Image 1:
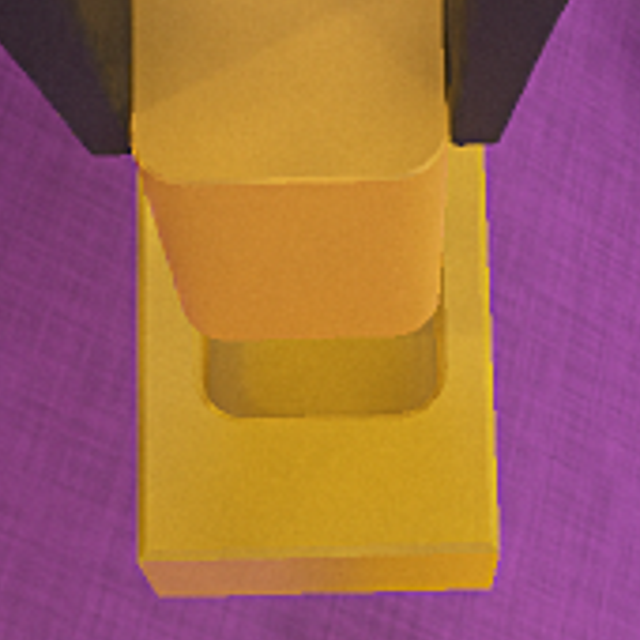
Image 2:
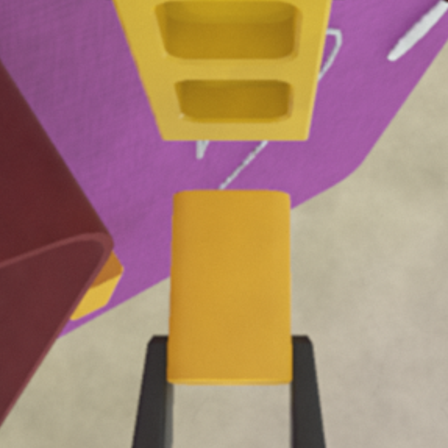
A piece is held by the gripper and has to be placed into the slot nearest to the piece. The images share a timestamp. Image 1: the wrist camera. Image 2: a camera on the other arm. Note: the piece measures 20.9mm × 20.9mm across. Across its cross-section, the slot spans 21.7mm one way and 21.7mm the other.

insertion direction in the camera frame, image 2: [0.00, -0.96, 0.28]
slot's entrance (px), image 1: (318, 300)
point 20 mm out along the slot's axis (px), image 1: (309, 218)
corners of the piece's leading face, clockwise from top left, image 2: (170, 189), (290, 189), (286, 217), (181, 217)
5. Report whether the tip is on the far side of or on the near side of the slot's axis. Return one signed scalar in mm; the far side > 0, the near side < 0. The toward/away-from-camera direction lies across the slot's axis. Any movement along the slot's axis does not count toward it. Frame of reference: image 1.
0
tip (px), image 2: (232, 204)
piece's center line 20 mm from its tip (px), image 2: (231, 312)
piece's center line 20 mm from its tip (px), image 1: (296, 112)
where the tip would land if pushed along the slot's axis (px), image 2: (233, 102)
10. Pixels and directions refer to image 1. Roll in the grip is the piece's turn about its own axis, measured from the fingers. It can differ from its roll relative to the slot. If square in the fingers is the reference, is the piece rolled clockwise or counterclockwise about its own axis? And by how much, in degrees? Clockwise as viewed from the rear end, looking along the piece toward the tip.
0°
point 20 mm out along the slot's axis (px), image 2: (232, 202)
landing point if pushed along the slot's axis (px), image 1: (318, 300)
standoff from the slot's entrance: 20 mm
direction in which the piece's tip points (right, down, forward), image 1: [0.01, 0.22, 0.97]
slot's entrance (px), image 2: (233, 102)
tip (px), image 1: (308, 217)
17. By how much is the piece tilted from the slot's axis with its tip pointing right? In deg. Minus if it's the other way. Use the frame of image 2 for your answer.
0
